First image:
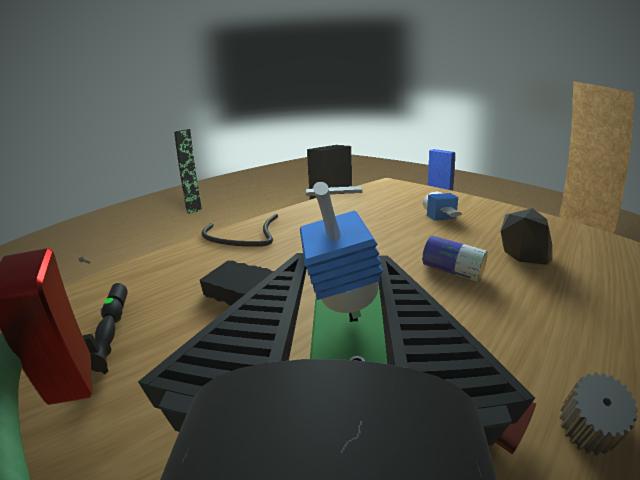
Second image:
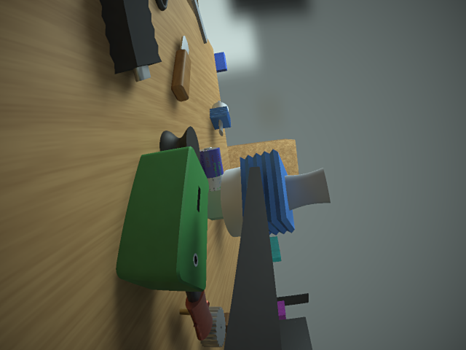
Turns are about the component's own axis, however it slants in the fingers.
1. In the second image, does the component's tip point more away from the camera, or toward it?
Away

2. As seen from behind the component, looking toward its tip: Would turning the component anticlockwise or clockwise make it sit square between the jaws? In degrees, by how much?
Clockwise, 11.5 deg

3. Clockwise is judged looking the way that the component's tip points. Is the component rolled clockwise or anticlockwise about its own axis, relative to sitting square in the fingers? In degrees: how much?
Anticlockwise, 11.5 deg
